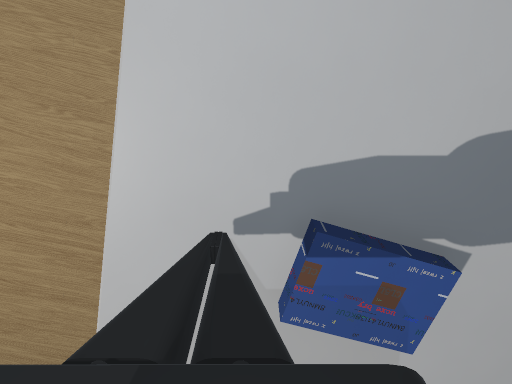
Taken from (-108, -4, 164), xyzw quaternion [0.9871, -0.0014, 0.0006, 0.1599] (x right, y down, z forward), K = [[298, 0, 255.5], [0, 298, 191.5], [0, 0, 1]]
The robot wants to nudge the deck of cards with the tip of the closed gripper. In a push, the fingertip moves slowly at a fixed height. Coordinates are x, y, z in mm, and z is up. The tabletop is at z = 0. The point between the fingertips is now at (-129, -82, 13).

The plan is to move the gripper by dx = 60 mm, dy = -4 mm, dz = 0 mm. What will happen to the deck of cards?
It slides, and turns clockwise by about 10° (seen from above).

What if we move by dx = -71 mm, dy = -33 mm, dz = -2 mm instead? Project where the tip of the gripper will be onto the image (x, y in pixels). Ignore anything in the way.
(103, 288)

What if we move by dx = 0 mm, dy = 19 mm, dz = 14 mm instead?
(214, 218)
